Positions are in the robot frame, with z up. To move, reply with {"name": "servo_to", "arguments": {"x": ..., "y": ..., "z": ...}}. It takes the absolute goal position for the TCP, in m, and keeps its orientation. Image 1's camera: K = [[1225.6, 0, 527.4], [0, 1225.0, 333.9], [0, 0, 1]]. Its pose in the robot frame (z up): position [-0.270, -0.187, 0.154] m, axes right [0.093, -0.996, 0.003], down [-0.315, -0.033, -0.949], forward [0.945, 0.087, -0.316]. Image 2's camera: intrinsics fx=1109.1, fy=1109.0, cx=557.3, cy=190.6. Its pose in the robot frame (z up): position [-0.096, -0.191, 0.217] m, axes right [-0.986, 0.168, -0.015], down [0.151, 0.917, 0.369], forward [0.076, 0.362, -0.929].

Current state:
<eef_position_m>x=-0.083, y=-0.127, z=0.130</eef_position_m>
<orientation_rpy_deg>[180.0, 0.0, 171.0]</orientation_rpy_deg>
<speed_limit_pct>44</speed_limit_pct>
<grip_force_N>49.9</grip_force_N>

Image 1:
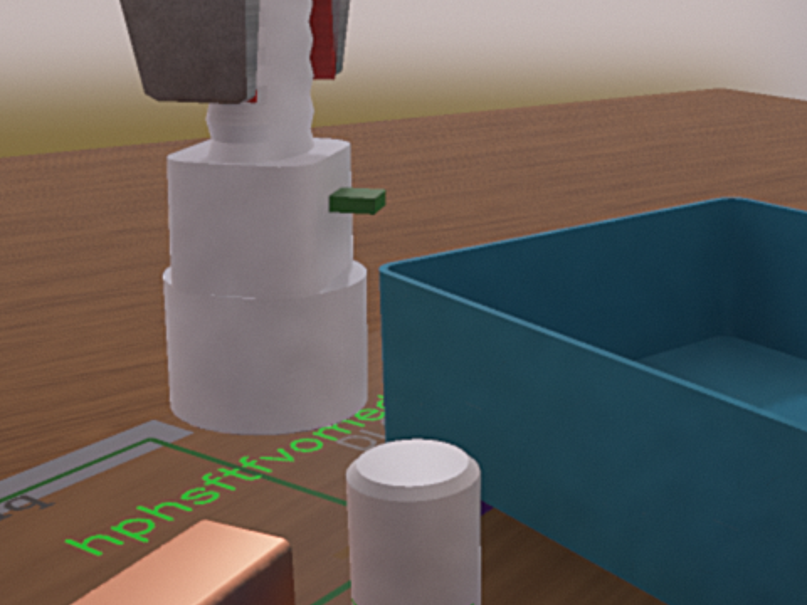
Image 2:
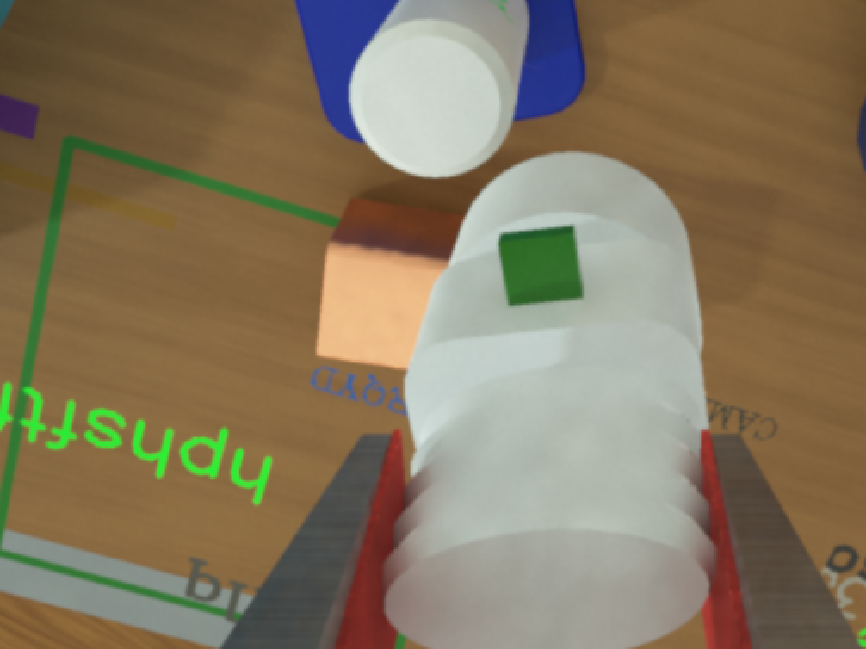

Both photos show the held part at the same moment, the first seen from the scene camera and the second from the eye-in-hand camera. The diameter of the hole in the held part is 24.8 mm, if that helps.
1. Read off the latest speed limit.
44%
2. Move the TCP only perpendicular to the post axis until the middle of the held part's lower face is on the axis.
{"name": "servo_to", "arguments": {"x": -0.065, "y": -0.147, "z": 0.130}}
